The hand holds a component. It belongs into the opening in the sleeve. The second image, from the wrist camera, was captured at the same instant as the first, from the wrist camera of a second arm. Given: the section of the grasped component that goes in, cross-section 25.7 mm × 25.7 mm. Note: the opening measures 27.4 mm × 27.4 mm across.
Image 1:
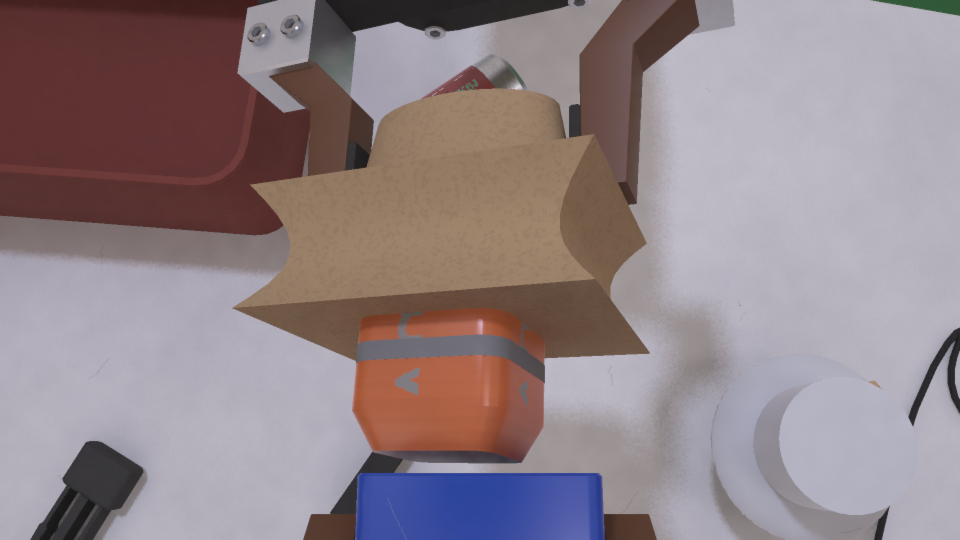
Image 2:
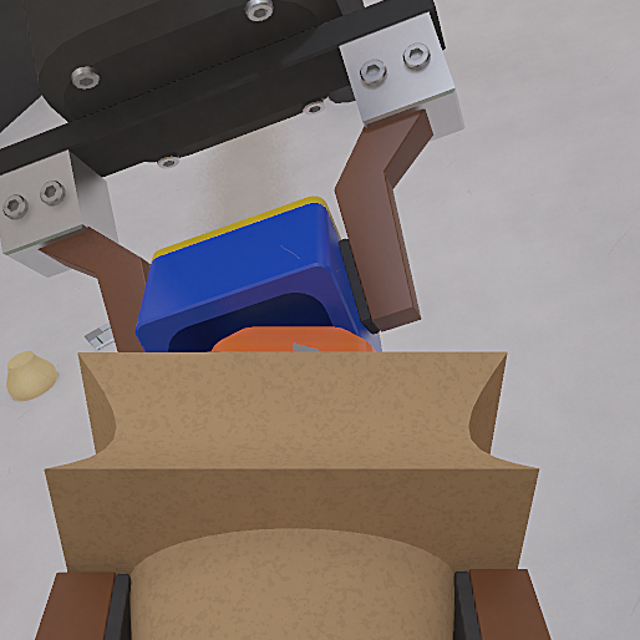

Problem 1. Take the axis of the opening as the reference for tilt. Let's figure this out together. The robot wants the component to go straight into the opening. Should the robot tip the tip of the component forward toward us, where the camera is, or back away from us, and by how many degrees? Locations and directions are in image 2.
Back away from us, 5 degrees.

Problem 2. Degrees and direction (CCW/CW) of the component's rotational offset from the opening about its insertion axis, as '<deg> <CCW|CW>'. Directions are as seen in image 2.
21 CW

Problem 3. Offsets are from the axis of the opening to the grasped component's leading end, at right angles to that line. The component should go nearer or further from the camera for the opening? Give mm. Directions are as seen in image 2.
Further, 2.0 mm.

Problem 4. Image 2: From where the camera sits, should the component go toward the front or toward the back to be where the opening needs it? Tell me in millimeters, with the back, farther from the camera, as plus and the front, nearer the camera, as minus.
+2.0 mm

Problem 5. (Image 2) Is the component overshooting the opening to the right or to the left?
right

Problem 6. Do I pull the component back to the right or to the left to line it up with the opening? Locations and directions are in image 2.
left
